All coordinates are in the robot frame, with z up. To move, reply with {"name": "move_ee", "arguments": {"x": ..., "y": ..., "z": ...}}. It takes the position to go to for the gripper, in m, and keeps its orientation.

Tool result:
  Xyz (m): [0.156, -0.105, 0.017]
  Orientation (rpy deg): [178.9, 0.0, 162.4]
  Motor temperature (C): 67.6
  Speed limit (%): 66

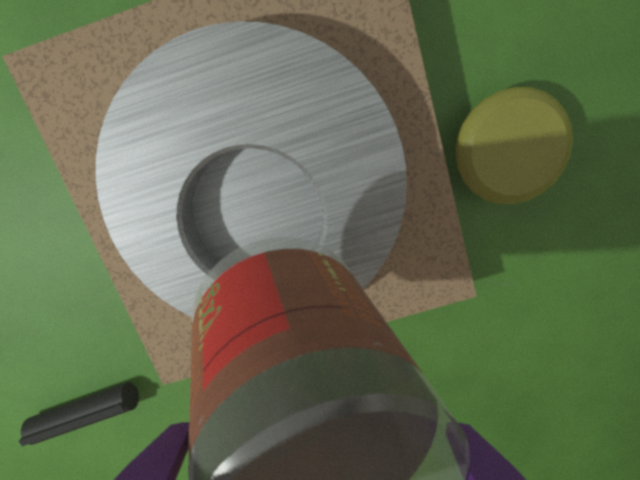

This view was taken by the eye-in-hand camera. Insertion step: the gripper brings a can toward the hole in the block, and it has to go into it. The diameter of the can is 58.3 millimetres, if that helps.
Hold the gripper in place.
{"name": "move_ee", "arguments": {"x": 0.156, "y": -0.105, "z": 0.017}}
